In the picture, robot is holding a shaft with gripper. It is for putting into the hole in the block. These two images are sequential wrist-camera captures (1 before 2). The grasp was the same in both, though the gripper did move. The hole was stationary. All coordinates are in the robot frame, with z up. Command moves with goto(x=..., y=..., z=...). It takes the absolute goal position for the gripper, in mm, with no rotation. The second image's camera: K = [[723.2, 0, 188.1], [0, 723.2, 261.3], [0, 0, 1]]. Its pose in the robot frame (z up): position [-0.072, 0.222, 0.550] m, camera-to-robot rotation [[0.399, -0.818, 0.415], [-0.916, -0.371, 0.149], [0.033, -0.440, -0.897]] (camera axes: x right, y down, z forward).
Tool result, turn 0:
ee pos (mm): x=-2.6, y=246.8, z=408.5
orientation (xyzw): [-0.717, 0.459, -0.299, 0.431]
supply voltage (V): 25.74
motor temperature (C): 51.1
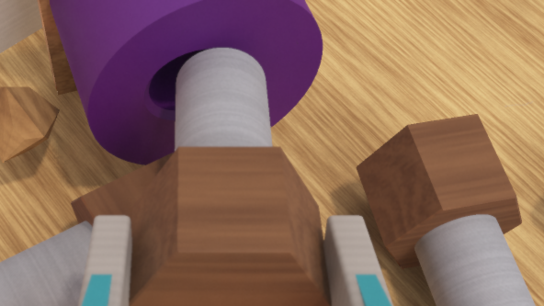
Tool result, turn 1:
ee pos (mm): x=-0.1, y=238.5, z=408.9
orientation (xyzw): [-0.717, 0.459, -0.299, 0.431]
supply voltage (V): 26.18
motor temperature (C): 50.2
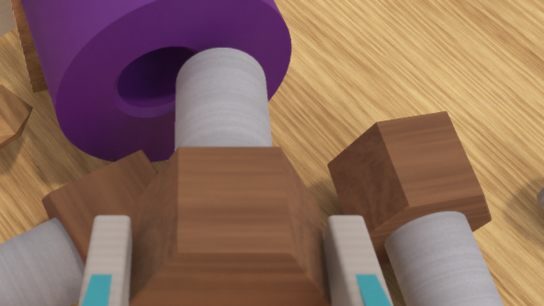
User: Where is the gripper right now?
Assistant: x=-0.1, y=238.5, z=408.9
